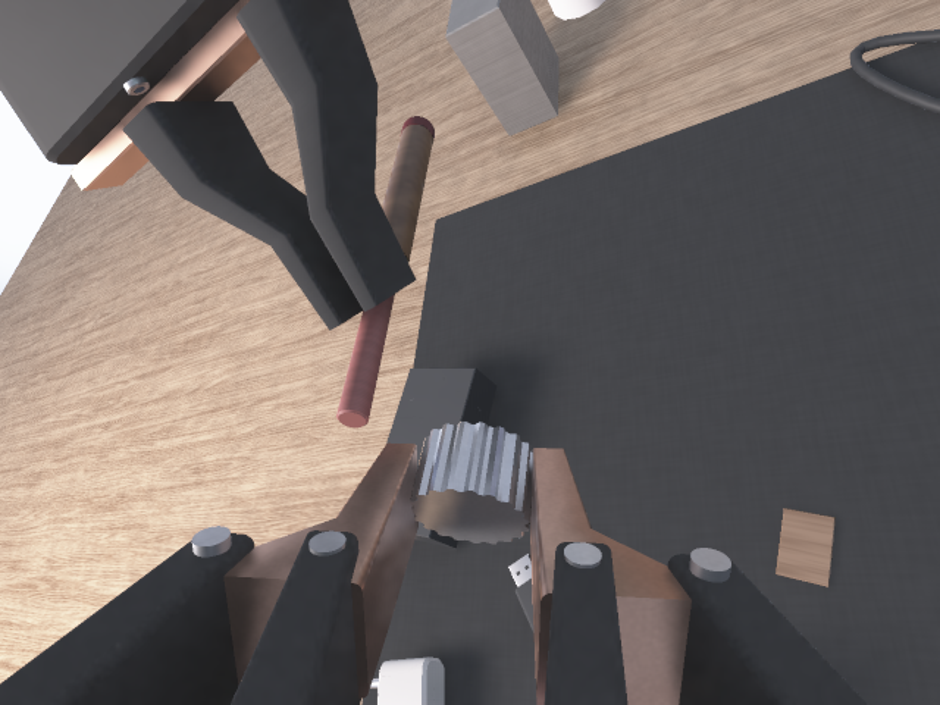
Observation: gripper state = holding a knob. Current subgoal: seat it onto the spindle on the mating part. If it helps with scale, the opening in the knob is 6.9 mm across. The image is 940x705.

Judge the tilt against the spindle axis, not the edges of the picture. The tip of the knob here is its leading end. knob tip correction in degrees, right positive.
-5.0

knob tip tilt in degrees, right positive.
5.0

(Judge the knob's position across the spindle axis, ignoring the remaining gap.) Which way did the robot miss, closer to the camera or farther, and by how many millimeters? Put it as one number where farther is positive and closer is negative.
-5 mm

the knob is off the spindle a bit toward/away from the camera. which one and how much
toward, 5 mm

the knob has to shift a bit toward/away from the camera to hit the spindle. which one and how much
away, 5 mm

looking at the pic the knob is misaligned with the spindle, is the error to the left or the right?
to the right
